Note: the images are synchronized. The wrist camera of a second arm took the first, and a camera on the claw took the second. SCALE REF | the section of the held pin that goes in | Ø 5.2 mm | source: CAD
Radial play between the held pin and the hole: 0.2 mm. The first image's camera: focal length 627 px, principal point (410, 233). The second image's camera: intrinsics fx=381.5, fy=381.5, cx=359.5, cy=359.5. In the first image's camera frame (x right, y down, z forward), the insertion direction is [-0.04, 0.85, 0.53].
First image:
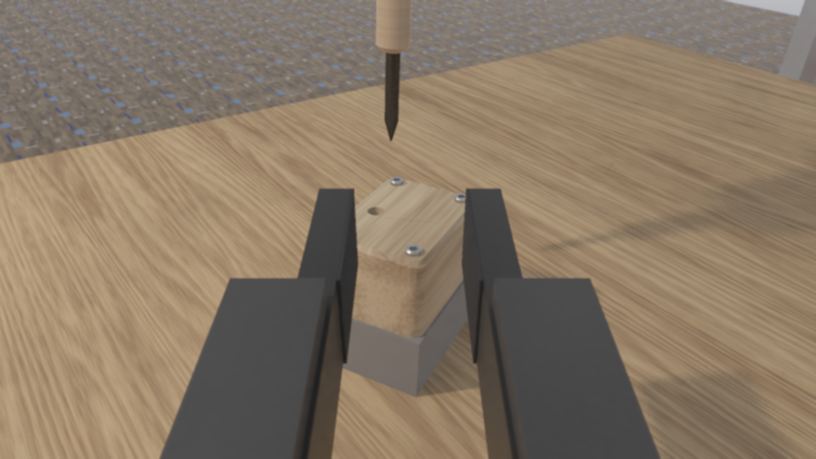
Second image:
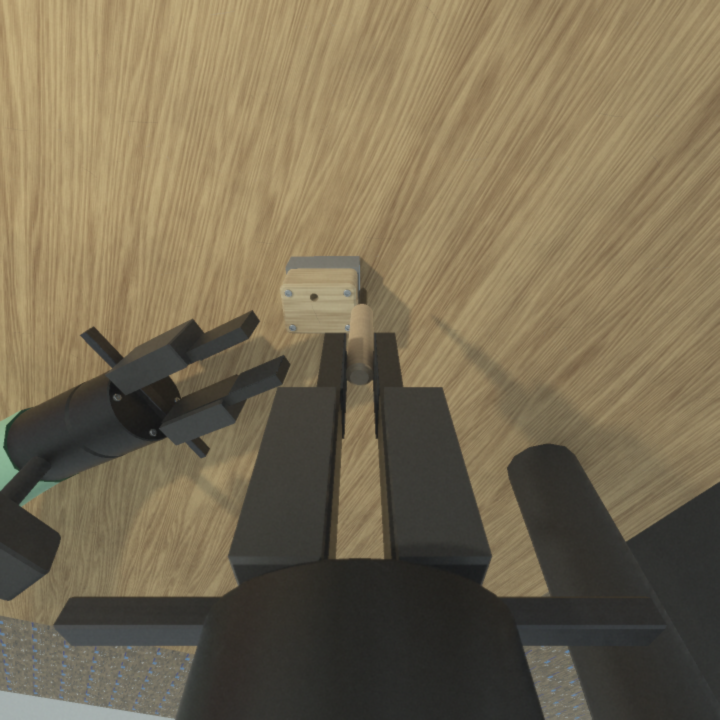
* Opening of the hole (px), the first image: (375, 211)
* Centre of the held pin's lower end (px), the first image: (391, 140)
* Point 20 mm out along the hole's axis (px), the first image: (376, 155)
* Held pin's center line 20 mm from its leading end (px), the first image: (392, 87)
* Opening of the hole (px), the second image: (314, 297)
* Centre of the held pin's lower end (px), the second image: (363, 287)
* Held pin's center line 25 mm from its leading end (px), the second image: (362, 305)
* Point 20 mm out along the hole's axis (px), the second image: (309, 311)
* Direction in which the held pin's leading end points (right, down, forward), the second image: [0.02, -0.55, 0.83]
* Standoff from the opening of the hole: 10.8 mm
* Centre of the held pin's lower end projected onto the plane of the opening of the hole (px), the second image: (363, 280)
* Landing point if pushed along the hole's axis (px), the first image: (390, 167)
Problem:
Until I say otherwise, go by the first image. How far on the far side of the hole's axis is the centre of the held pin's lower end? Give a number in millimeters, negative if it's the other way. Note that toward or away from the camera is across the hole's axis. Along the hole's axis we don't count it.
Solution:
+33.3
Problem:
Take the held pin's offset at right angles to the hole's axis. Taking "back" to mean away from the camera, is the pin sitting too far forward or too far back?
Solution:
too far back
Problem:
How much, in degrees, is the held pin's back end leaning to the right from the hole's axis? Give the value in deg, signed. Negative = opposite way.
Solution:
0
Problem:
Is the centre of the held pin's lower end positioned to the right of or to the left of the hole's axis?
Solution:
Right
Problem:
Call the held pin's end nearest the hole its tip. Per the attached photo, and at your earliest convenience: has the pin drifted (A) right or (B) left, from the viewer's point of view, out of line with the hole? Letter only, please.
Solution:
A
